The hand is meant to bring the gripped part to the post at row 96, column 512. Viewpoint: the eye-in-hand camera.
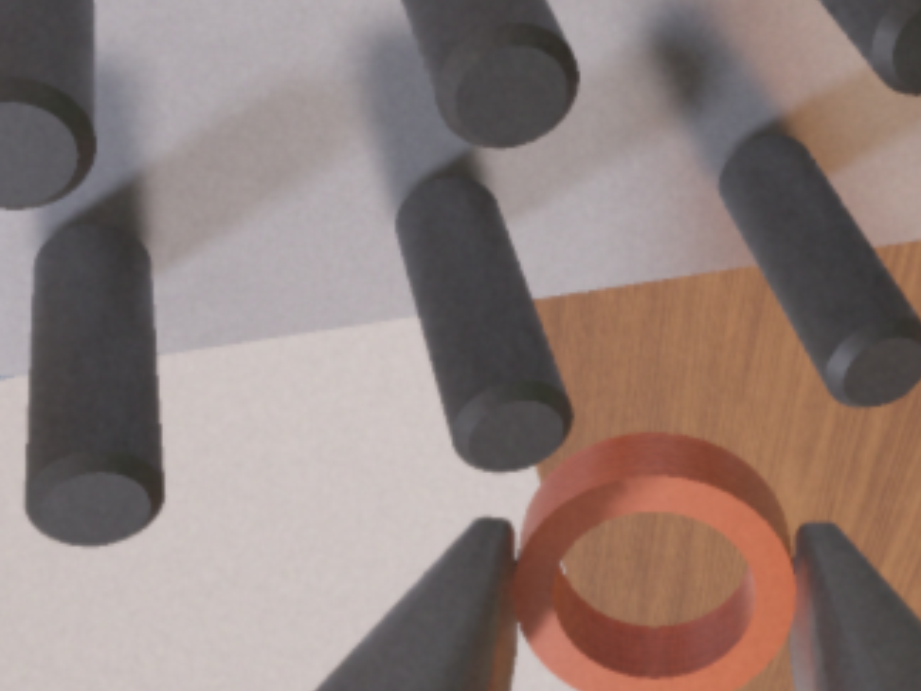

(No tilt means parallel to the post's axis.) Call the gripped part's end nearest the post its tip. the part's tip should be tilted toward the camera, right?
yes
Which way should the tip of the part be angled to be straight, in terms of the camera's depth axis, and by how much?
Toward the camera, 18°
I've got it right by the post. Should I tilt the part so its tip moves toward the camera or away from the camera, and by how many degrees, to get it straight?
Tip toward the camera, 18°
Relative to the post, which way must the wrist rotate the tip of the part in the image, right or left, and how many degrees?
Left, 12 degrees
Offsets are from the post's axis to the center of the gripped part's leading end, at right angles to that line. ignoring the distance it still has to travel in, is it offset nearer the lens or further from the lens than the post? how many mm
further from the lens, 26.7 mm
